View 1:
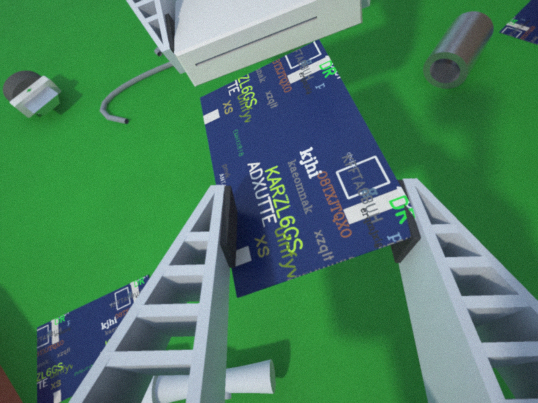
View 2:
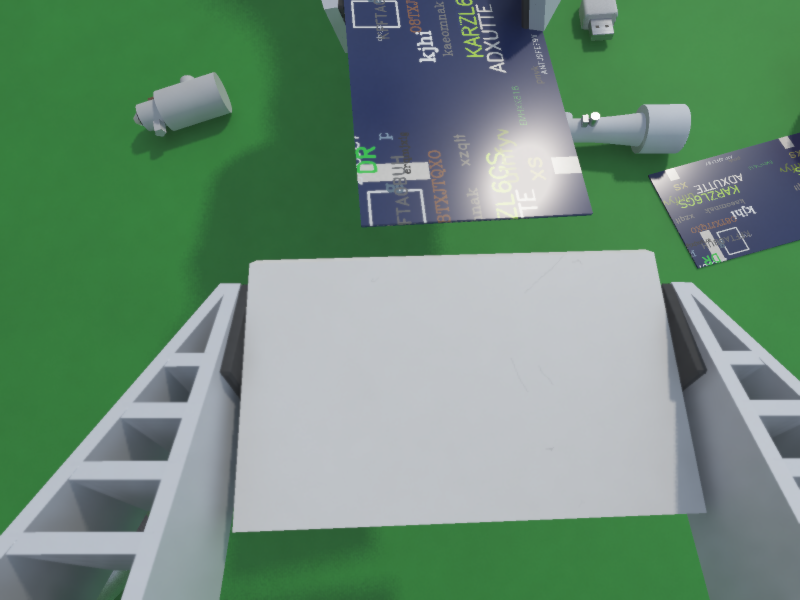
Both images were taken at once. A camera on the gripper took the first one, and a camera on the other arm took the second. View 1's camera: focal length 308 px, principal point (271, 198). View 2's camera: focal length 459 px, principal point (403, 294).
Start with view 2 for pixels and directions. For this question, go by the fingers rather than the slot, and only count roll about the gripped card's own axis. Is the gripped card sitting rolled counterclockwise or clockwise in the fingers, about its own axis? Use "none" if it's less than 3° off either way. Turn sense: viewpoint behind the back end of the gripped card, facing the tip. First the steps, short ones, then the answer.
Across its tip, its midline runs from (367, 226) to (586, 215)
Square in the fingers, that would run from (372, 242) to (597, 196)
So it's rolled about 18° counterclockwise
Answer: Counterclockwise

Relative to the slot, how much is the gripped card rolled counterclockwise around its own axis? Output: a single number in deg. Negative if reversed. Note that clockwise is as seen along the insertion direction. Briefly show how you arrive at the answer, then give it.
Across its tip, its midline runs from (367, 226) to (586, 215)
Matched to the slot, that would run from (367, 230) to (589, 211)
So it's rolled about 4° counterclockwise
Answer: 4

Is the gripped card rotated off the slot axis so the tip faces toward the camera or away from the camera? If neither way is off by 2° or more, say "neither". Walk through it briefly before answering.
Tip at (479, 220)
50 mm back along its center line: (450, 55)
If it were straight, that would be at (464, 44)
The difference has a component of 7.7 px away from the camera
At about 2.97 px/mm, that's 7.7 / 2.97 = 2.6 mm
Its back end leans asin(2.6 / 50) = 3° that way, so its tip points toward the camera
Answer: Toward

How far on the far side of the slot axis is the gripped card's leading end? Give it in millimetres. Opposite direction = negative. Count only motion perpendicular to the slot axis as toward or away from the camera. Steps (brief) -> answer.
View 2: tip at (479, 220), slot at (479, 265)
View 1: tip at (257, 70), slot at (254, 42)
Let g be the gap along the axis, d the offset away from view 2's camera, and s the offset to the right in view 2
s ≈ 1.0 mm
In view 2 it looks 10.1 mm out along the axis: 0.94 g - 0.33 d = 10.1
In view 1 it looks 10.1 mm out along the axis: 0.5 g + 0.86 d - 0.08 s = 10.1
Solving: g = 12.4 mm, d = 4.6 mm
Answer: 4.6
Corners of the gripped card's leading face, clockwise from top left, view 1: (202, 96), (315, 40), (316, 42), (203, 97)
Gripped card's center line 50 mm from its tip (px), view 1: (290, 164)
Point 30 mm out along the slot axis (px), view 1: (264, 86)
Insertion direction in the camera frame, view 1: [-0.16, -0.82, 0.55]
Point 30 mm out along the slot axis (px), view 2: (468, 142)
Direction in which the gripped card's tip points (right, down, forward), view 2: [0.10, 0.93, -0.34]
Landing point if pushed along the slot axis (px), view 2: (484, 272)
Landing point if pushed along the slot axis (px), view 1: (253, 53)
